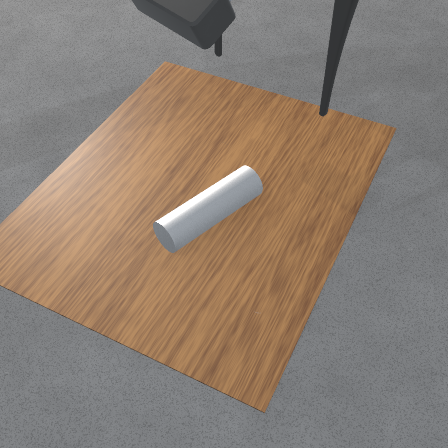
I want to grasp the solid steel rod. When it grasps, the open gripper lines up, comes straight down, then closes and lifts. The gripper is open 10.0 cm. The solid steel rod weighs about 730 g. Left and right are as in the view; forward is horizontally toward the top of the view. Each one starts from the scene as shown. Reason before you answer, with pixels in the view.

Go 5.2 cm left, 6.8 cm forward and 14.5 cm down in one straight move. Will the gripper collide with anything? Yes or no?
Path of the gripper's tip: (267, 83) to (205, 164)
Height above the table: 16.3 cm to 1.9 cm
After 15.6 cm, a finger hits the solid steel rod at (245, 184).
Answer: Yes

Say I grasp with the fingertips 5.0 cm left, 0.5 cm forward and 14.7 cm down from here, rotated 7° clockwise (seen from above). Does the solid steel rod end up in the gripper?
Open fingertips: (176, 182) and (238, 244)
Their height above the table: 1.6 cm
Way in: clear.
The fingers overlap it by 1.7 cm from their tips.
Width at the pads: 3.2 cm
Once gripped, the pads press on it about 5° from head-on.
Weight: about 730 g
Center of mass: (209, 207), 0.5 cm horizontally from the middle of where it's gripped
The pads can hold that.
Answer: Yes

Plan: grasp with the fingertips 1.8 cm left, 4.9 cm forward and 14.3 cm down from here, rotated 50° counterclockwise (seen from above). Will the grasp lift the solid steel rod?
Open fingertips: (188, 178) and (288, 173)
Their height above the table: 2.0 cm
Way in: clear.
The fingers overlap it by 1.3 cm from their tips.
They meet a corner or a slope.
That's too steep for friction to hold.
Answer: No.

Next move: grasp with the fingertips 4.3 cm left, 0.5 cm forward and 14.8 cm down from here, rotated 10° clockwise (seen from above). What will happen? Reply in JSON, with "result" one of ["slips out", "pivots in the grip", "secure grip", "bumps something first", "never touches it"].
Open fingertips: (186, 181) and (244, 246)
Their height above the table: 1.5 cm
Way in: clear.
The fingers overlap it by 1.8 cm from their tips.
Width at the pads: 3.3 cm
Once gripped, the pads press on it about 5° from head-on.
Weight: about 730 g
Center of mass: (209, 207), 0.1 cm horizontally from the middle of where it's gripped
The pads can hold that.
Answer: {"result": "secure grip"}
